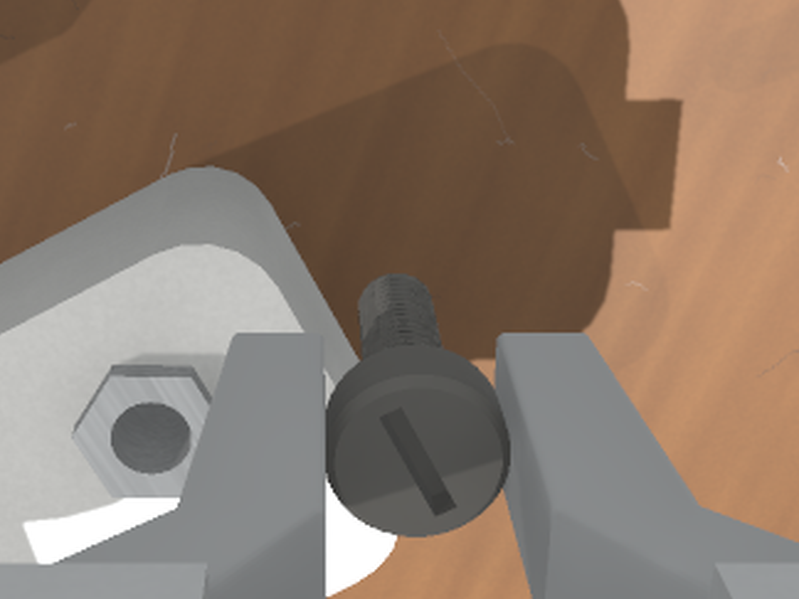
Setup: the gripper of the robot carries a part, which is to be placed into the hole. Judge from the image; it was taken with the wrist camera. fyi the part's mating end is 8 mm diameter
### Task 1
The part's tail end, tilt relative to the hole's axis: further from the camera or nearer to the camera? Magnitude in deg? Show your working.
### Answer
If it were straight, the part would be seen about 23° from end-on
It's seen about 24° from end-on
Its tail end leans 24 - 23 = 1° further from the camera, so its leading end points nearer to the camera
So: 1 deg further

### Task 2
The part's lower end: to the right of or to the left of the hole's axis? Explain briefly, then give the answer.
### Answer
Leading end at [395, 306], hole at [151, 438]
Gap along the axis ≈ 2.8 mm
Pushed straight in, it lands at [392, 296]
Its miss has a component of 249.7 px to the right
Scale that way ≈ 9.22 px/mm
Offset = 249.7 / 9.22 = 27.1 mm
So: right

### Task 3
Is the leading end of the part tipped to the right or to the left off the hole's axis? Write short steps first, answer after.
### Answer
Leading end at [395, 306]
30 mm back along its center line: [416, 452]
If it were straight, that would be at [441, 444]
The difference has a component of 24.1 px to the left
At about 12.17 px/mm, that's 24.1 / 12.17 = 2.0 mm
Its tail end leans asin(2.0 / 30) = 4° that way, so its leading end points to the right
So: right

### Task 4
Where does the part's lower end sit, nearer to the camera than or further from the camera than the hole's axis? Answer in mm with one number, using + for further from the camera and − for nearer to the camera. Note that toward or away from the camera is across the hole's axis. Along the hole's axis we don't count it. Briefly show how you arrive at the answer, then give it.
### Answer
Leading end at [395, 306], hole at [151, 438]
Gap along the axis ≈ 2.8 mm
Pushed straight in, it lands at [392, 296]
Its miss has a component of 125.1 px nearer to the camera
Scale that way ≈ 8.37 px/mm
Offset = 125.1 / 8.37 = 14.9 mm
So: -14.9
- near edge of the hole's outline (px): [147, 402]
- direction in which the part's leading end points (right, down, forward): [0.00, -0.37, 0.93]
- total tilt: 4 deg
